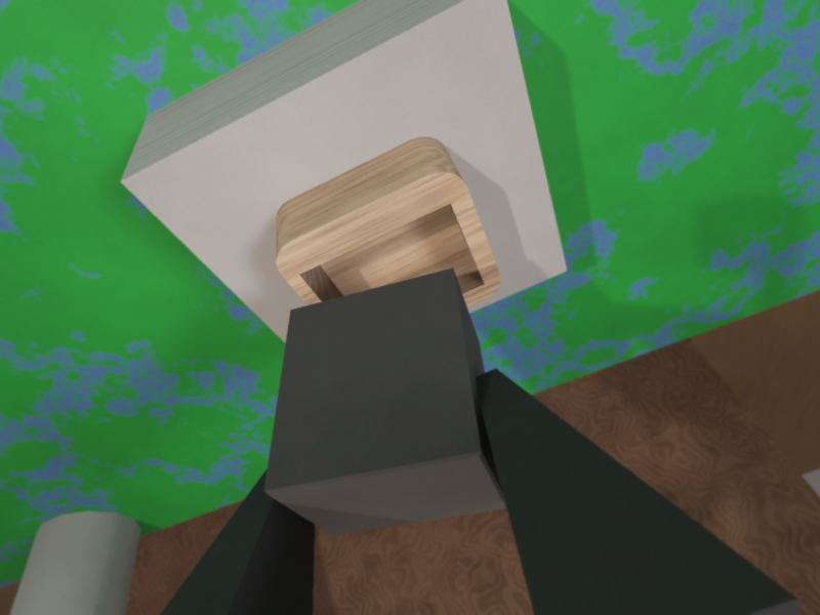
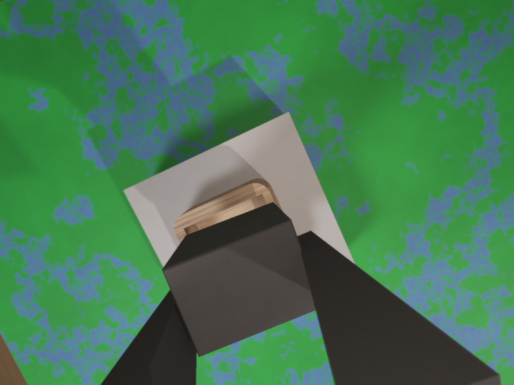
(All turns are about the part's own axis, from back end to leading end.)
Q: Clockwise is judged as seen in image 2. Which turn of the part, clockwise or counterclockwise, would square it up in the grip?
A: counterclockwise
